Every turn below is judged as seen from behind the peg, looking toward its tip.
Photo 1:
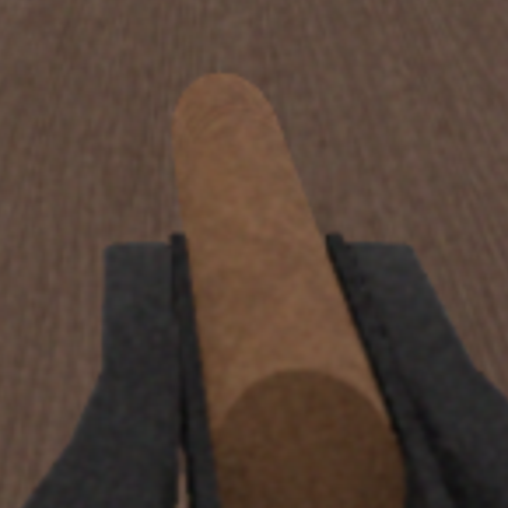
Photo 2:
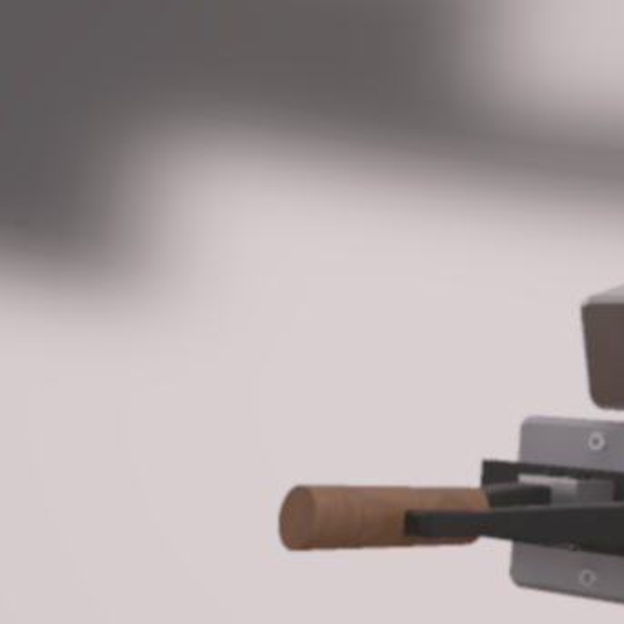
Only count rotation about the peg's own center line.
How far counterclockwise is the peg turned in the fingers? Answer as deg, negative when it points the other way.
15
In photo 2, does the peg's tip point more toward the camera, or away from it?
toward
